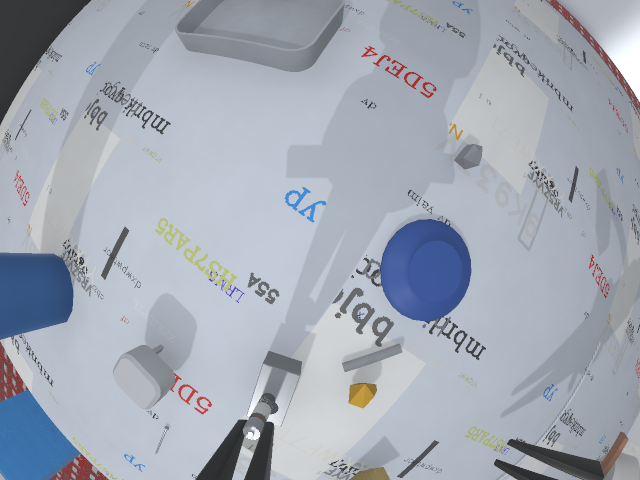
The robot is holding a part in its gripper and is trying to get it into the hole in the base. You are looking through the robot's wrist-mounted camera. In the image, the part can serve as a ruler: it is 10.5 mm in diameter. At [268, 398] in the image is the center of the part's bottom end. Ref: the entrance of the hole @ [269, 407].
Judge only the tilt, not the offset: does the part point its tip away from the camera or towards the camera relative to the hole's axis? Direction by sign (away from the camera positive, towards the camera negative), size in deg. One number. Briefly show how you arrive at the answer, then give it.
Tip at [268, 398]
30 mm back along its center line: [257, 420]
If it were straight, that would be at [260, 422]
The difference has a component of 0.4 px towards the camera
At about 1.21 px/mm, that's 0.4 / 1.21 = 0.3 mm
Its back end leans asin(0.3 / 30) = 1° that way, so its tip points away from the camera
Final answer: 1

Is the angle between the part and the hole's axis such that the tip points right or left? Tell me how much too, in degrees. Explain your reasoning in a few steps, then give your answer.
Tip at [268, 398]
30 mm back along its center line: [257, 420]
If it were straight, that would be at [260, 422]
The difference has a component of 3.8 px left
At about 1.66 px/mm, that's 3.8 / 1.66 = 2.3 mm
Its back end leans asin(2.3 / 30) = 4° that way, so its tip points right
Final answer: right, 4°

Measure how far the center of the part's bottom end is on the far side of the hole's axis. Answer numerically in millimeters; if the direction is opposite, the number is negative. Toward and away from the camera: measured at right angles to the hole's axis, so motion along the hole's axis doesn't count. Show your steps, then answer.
Tip at [268, 398], hole at [269, 407]
Gap along the axis ≈ 0.5 mm
Pushed straight in, it lands at [268, 398]
Its miss has a component of 8.1 px towards the camera
Scale that way ≈ 1.11 px/mm
Offset = 8.1 / 1.11 = 7.3 mm
Final answer: -7.3

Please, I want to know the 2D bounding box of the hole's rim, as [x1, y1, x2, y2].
[261, 400, 278, 414]

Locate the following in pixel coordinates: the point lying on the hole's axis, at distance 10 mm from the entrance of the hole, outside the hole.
[267, 414]

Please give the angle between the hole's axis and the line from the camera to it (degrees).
34°

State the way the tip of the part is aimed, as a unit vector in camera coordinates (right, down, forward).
[0.07, 0.07, 1.00]
